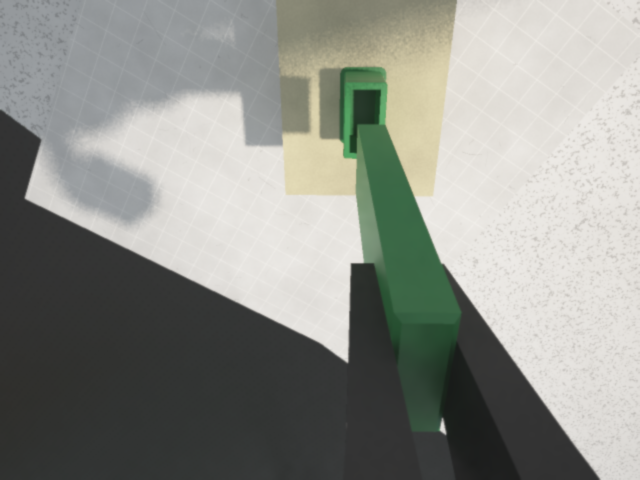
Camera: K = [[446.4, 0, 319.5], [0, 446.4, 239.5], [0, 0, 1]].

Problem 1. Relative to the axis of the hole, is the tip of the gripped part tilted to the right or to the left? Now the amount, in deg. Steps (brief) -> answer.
Tip at [369, 158]
50 mm back along its center line: [384, 225]
If it were straight, that would be at [380, 224]
The difference has a component of 4.5 px to the right
At about 4.13 px/mm, that's 4.5 / 4.13 = 1.1 mm
Its back end leans asin(1.1 / 50) = 1° that way, so its tip points to the left
Answer: 1° left

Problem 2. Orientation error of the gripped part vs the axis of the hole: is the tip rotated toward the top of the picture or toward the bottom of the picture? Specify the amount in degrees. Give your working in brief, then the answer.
Tip at [369, 158]
50 mm back along its center line: [384, 225]
If it were straight, that would be at [380, 224]
The difference has a component of 1.1 px toward the bottom of the picture
At about 3.68 px/mm, that's 1.1 / 3.68 = 0.3 mm
Its back end leans asin(0.3 / 50) = 0° that way
Answer: 0°

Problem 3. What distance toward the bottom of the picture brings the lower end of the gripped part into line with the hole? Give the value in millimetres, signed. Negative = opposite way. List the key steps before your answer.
Tip at [369, 158], hole at [364, 122]
Gap along the axis ≈ 43.4 mm
Pushed straight in, it lands at [364, 126]
Its miss has a component of 3.7 px toward the bottom of the picture
Scale that way ≈ 2.36 px/mm
Offset = 3.7 / 2.36 = 1.6 mm
Answer: -1.6

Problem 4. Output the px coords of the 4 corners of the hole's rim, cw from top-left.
[350, 89], [381, 89], [377, 153], [349, 153]

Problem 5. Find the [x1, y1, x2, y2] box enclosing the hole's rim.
[349, 89, 381, 153]

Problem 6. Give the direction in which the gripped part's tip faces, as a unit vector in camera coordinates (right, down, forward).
[0.02, -0.48, 0.87]

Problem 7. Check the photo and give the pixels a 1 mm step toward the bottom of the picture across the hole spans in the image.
2.4

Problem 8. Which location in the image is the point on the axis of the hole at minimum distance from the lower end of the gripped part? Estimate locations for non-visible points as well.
[370, 154]
